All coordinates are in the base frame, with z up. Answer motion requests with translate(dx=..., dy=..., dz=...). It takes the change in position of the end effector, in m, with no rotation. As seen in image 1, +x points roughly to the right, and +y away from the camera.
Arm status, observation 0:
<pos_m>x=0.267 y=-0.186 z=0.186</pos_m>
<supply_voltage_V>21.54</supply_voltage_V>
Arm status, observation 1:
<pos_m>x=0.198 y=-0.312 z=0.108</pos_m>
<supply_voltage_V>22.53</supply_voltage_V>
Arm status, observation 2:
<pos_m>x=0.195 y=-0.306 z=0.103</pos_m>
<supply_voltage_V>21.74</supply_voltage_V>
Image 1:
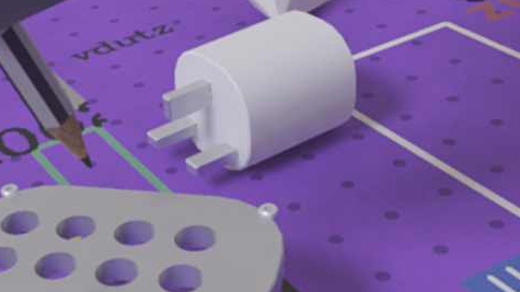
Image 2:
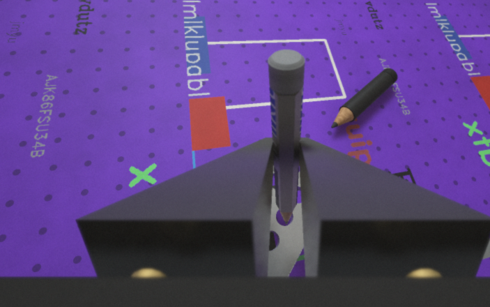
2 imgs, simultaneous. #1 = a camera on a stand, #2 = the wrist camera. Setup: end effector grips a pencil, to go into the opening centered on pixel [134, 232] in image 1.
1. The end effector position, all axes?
x=0.195 y=-0.306 z=0.103
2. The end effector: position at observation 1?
x=0.198 y=-0.312 z=0.108
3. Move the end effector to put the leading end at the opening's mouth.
translate(dx=0.008, dy=-0.004, dz=-0.017)
